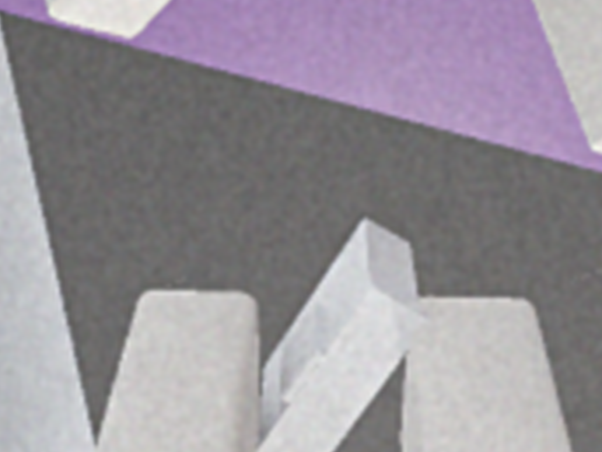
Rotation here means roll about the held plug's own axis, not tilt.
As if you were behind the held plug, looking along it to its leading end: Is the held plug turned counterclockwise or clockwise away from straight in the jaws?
clockwise
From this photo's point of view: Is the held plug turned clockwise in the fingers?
yes
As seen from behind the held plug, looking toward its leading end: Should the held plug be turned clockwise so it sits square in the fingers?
no
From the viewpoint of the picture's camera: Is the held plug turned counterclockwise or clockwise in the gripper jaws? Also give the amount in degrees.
30° clockwise
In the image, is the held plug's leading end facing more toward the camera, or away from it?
away
